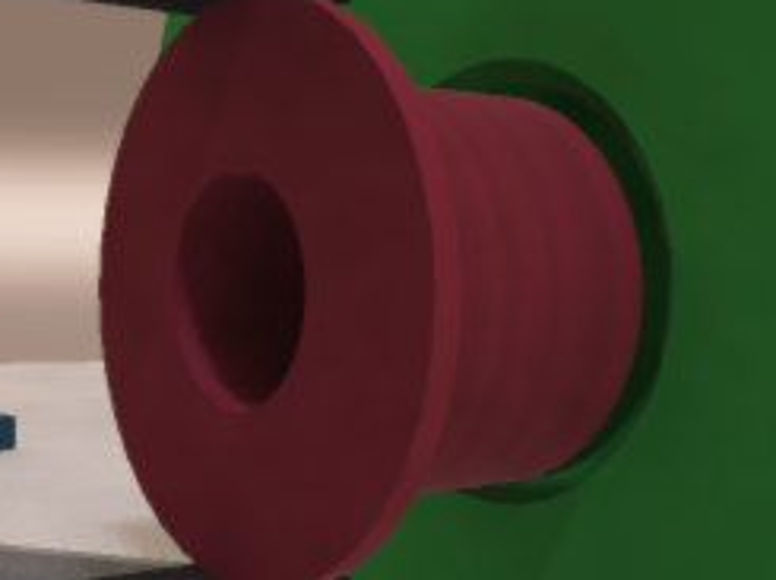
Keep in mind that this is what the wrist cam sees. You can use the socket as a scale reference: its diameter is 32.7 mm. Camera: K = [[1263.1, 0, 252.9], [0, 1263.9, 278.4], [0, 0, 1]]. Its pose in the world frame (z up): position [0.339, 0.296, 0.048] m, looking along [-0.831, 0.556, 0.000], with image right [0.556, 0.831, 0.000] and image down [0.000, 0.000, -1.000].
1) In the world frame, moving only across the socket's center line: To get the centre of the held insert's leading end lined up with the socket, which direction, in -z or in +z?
+z

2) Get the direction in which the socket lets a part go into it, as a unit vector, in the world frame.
[0.00, 1.00, 0.00]

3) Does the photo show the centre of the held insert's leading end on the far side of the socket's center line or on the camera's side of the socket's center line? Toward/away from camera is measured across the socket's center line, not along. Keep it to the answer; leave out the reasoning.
Camera's side

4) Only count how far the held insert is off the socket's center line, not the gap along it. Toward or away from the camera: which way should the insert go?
Away from the camera

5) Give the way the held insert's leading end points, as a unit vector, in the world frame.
[0.00, 1.00, 0.00]

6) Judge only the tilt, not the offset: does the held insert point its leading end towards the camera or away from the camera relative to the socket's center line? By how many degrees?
0°

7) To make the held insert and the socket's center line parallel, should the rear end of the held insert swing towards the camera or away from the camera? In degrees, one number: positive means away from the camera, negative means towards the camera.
0

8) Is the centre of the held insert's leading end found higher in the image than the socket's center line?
No

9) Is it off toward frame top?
No

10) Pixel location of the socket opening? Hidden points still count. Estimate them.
[489, 281]

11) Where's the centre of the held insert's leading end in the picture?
[487, 289]

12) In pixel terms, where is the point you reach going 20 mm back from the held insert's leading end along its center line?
[285, 290]

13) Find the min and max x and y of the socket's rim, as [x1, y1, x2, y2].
[366, 82, 648, 480]

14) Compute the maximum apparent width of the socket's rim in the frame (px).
398 px

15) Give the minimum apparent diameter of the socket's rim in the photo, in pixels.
283 px

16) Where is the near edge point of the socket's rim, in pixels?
[650, 280]

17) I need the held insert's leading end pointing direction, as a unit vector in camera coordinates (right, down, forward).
[0.83, 0.00, 0.56]

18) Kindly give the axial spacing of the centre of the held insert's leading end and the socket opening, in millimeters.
1.7 mm

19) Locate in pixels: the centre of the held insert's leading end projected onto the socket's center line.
[473, 281]

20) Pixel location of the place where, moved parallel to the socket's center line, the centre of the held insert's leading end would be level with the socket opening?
[502, 289]
